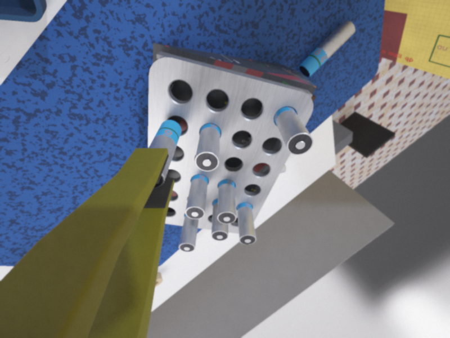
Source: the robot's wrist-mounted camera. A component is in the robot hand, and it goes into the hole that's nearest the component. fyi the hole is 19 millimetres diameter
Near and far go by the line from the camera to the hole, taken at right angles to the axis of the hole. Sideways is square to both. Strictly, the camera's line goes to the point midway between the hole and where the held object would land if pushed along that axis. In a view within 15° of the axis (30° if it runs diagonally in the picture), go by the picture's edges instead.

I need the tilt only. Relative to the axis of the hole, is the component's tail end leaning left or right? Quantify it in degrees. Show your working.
Tip at x=171, y=129
20 mm back along its center line: x=165, y=141
If it were straight, that would be at x=165, y=141
The difference has a component of 0.0 px right
At about 1.31 px/mm, that's 0.0 / 1.31 = 0.0 mm
Its tail end leans asin(0.0 / 20) = 0° that way
So: 0°
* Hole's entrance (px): x=176, y=126
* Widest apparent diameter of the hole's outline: 22 px
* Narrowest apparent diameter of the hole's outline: 18 px
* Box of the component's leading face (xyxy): [160, 119, 181, 138]
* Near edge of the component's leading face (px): x=174, y=120
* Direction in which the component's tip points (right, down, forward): [0.00, -0.62, 0.78]
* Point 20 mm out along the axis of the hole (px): x=172, y=137
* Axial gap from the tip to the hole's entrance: 6.1 mm
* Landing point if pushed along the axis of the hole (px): x=172, y=126
